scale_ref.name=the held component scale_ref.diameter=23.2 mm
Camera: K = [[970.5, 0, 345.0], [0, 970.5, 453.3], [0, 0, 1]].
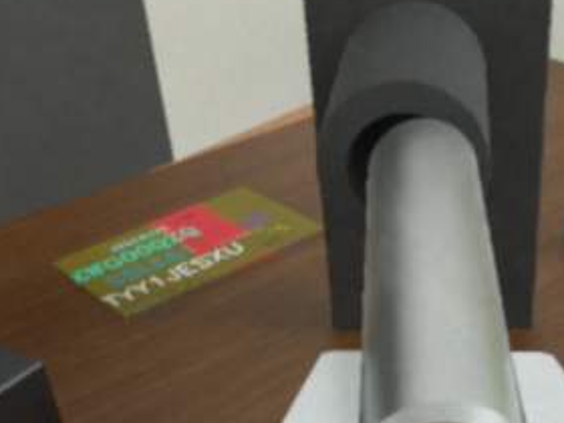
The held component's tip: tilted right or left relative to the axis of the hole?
Left
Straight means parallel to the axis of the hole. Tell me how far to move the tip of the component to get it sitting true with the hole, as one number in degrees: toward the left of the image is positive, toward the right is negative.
-3.3°
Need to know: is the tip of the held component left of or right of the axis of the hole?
Right
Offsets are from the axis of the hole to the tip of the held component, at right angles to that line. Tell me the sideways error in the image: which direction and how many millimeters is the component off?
Right, 4.3 mm
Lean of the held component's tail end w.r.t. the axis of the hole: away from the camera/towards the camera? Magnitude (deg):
1.1° towards
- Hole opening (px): (402, 167)
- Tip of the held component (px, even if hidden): (422, 168)
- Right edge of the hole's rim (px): (457, 172)
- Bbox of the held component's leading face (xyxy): [378, 125, 466, 209]
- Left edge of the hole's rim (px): (346, 163)
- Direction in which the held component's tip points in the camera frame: [0.03, -0.63, 0.77]
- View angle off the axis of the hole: 23.8°
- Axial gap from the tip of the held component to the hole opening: 0.7 mm
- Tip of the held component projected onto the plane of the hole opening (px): (422, 167)
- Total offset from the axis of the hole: 4.3 mm
